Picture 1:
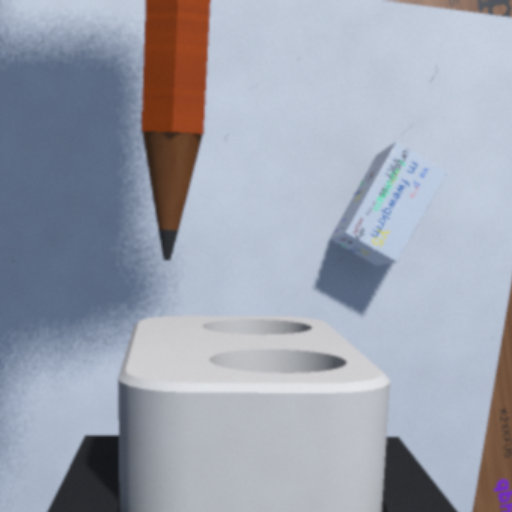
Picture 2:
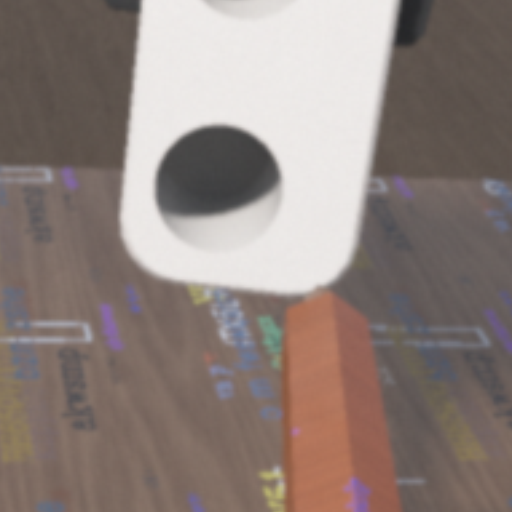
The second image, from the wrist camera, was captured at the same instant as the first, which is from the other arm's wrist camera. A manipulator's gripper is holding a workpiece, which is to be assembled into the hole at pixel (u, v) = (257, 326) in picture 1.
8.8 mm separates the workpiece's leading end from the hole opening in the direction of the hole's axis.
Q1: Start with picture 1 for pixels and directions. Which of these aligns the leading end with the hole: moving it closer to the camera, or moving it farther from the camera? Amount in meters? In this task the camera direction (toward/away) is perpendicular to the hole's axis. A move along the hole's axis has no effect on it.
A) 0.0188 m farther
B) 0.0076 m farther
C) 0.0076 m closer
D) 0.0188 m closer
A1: C
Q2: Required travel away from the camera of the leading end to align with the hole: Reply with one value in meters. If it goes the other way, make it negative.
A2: -0.0076
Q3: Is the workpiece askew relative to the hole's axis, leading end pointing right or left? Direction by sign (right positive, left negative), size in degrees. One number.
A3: -2
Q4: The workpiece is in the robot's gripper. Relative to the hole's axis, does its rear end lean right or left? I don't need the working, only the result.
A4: right
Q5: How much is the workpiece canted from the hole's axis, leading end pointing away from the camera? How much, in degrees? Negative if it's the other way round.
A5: 1
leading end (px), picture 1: (167, 260)
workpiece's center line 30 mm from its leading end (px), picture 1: (176, 43)
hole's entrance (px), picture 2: (218, 189)
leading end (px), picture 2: (319, 288)
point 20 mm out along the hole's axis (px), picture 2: (220, 235)
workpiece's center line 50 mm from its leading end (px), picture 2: (334, 444)
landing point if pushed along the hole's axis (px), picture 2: (314, 266)
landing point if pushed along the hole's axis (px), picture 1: (167, 318)
